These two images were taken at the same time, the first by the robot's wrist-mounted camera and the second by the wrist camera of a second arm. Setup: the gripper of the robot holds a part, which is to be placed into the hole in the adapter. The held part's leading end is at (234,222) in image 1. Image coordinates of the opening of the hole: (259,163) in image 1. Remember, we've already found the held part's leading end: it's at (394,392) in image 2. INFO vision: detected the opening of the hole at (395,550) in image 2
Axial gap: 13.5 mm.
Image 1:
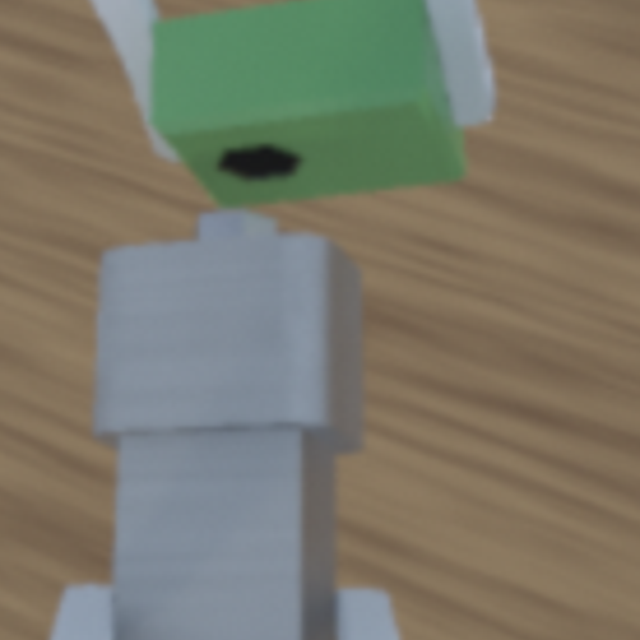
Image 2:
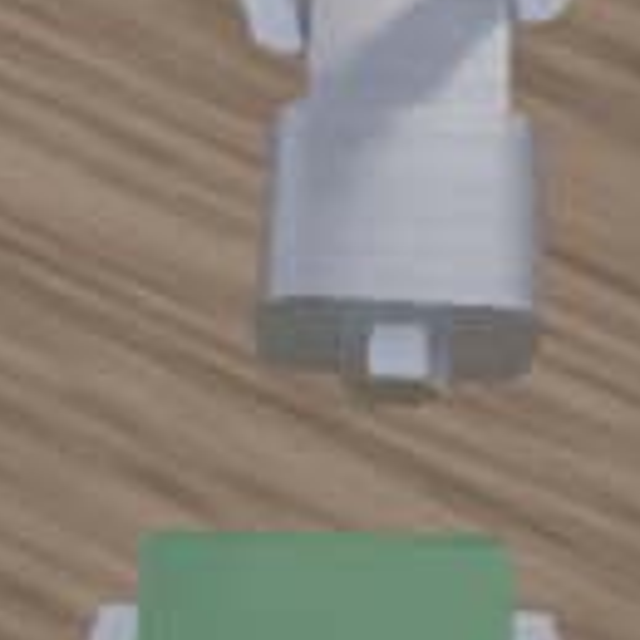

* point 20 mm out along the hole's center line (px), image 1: (259,308)
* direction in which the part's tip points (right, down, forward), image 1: [0.01, -0.93, 0.36]
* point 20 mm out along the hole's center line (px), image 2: (395,359)
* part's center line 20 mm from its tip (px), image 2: (400,208)
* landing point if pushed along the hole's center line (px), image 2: (394,531)
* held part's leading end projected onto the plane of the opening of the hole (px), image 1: (235,121)

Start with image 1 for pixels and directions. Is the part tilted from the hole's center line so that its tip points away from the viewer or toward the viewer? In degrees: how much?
6° toward

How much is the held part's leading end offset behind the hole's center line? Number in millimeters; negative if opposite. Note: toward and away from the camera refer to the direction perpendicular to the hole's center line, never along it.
-12

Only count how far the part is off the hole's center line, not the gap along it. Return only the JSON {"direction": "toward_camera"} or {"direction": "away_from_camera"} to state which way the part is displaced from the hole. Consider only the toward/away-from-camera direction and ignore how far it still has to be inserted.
{"direction": "toward_camera"}

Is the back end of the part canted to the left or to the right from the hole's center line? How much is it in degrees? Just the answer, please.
0°

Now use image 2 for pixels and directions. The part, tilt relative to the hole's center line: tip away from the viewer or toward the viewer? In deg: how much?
5° toward

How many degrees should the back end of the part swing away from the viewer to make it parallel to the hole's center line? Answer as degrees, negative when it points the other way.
-5
